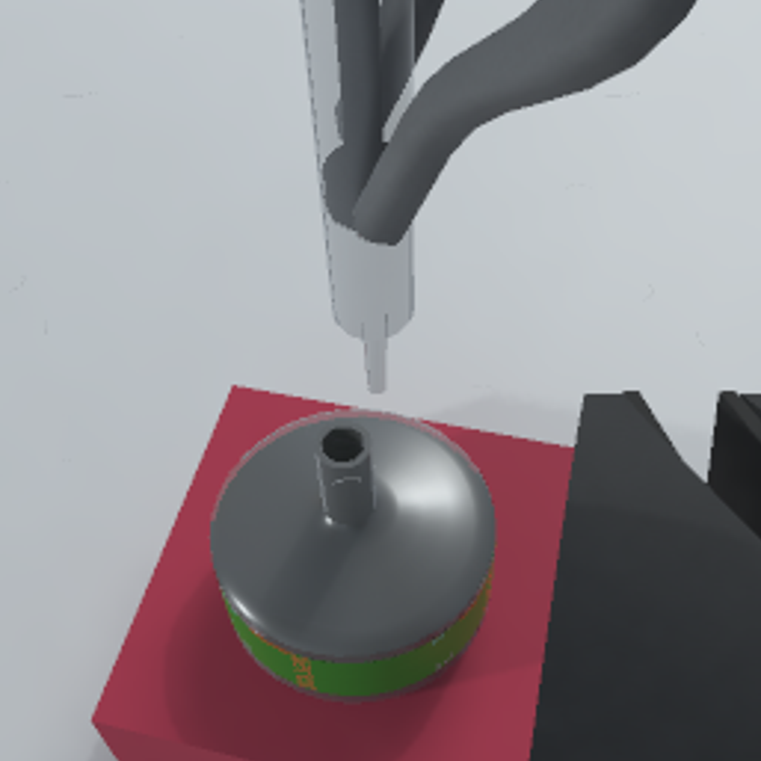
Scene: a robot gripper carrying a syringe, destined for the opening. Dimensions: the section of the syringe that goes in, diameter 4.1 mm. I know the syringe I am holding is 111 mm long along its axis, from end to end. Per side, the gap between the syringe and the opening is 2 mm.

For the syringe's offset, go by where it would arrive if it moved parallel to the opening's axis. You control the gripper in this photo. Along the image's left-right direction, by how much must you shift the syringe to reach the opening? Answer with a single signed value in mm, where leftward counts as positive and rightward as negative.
+7 mm
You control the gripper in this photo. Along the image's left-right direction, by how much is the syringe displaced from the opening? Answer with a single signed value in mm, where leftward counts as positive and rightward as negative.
-7 mm
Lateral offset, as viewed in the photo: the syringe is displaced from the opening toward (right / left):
Right
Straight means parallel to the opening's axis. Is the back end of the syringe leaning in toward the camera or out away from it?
toward
